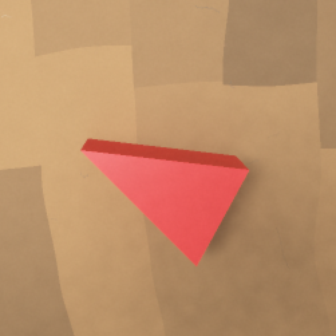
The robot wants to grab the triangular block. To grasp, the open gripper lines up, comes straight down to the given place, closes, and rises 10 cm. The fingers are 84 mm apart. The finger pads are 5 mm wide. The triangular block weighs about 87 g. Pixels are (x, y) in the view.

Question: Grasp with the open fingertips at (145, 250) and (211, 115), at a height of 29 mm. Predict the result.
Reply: It's held firmly, and lifts cleanly.
